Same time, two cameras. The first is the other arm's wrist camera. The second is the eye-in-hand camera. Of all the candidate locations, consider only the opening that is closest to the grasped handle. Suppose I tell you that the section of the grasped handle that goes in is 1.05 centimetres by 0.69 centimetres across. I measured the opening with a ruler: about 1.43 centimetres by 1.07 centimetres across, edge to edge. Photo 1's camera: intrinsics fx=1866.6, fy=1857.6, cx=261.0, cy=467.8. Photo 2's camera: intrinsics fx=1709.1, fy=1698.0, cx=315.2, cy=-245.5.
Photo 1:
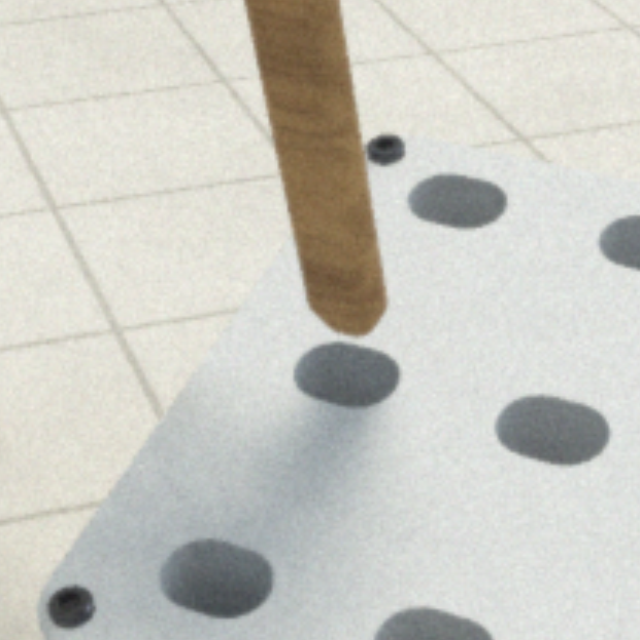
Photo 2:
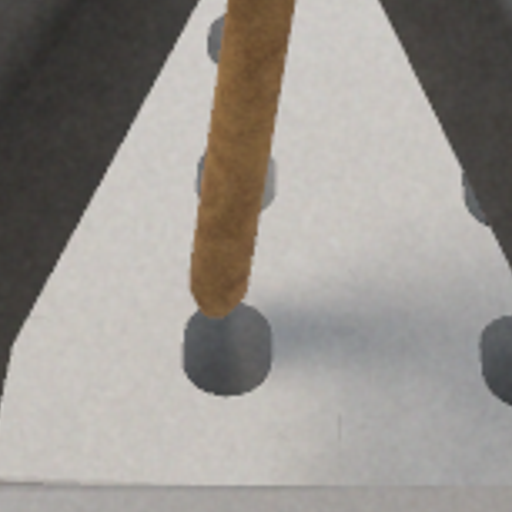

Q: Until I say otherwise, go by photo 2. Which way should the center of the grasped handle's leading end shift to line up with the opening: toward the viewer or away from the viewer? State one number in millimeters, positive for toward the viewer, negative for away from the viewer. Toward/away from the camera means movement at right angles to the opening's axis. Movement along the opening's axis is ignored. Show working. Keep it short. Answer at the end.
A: Photo 2: leading end at [215, 297], opening at [227, 347]
Photo 1: leading end at [351, 323], opening at [346, 374]
Let g be the gap along the axis, d the offset away from photo 2's camera, and s the offset to the right in photo 2
s ≈ -1.8 mm
In photo 2 it looks 5.5 mm out along the axis: 0.64 g + 0.76 d = 5.5
In photo 1 it looks 6.3 mm out along the axis: 0.7 g - 0.37 d - 0.6 s = 6.3
Solving: g = 7.8 mm, d = 0.7 mm
Answer: 0.7

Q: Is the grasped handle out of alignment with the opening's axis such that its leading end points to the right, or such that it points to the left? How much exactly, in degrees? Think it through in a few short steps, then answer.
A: Leading end at [215, 297]
30 mm back along its center line: [244, 108]
If it were straight, that would be at [226, 107]
The difference has a component of 17.7 px to the right
At about 9.16 px/mm, that's 17.7 / 9.16 = 1.9 mm
Its rear end leans asin(1.9 / 30) = 4° that way, so its leading end points to the left
Answer: 4° left

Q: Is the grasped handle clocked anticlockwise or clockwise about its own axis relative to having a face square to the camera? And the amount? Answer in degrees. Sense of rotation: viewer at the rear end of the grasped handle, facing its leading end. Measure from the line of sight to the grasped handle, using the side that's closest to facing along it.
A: 3° anticlockwise

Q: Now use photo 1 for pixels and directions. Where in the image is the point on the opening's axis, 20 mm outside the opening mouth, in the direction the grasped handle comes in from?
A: [329, 259]

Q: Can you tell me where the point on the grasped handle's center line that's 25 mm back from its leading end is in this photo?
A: [324, 179]

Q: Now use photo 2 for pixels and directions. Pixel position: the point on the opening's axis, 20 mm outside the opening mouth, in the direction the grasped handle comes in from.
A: [235, 228]

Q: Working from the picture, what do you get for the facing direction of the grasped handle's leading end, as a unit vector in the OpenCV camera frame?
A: [-0.14, 0.85, 0.50]

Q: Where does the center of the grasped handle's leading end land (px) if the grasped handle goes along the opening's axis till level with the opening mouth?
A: [212, 341]

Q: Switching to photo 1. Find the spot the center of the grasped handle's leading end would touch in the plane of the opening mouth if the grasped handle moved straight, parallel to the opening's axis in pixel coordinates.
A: [357, 366]
